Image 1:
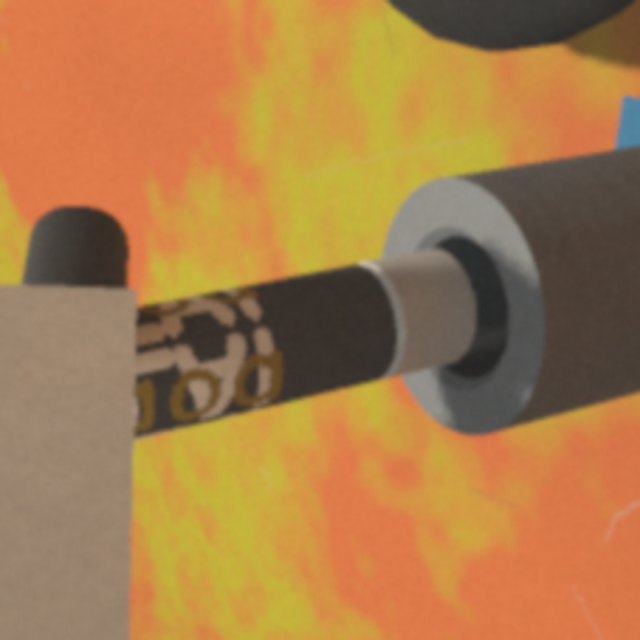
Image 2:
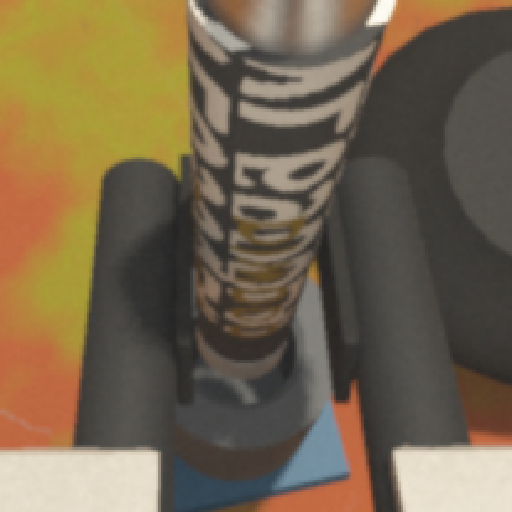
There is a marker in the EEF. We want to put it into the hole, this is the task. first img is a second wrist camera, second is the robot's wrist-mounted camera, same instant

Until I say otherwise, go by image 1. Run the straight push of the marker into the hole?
Yes. It's lined up and straight, so push it straight in.
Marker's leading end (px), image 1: [445, 305]
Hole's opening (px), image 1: [453, 310]
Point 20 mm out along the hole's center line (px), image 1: [295, 344]
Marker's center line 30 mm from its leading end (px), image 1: [202, 358]
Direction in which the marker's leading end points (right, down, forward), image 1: [0.90, -0.24, 0.36]
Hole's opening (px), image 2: [241, 345]
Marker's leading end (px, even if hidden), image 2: [241, 336]
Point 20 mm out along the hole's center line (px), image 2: [247, 304]
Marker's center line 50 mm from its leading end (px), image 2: [259, 203]
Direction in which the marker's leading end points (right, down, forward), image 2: [0.00, 0.41, 0.91]
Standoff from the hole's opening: 0.2 mm
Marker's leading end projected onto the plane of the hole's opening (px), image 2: [241, 336]
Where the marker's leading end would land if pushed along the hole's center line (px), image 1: [446, 304]
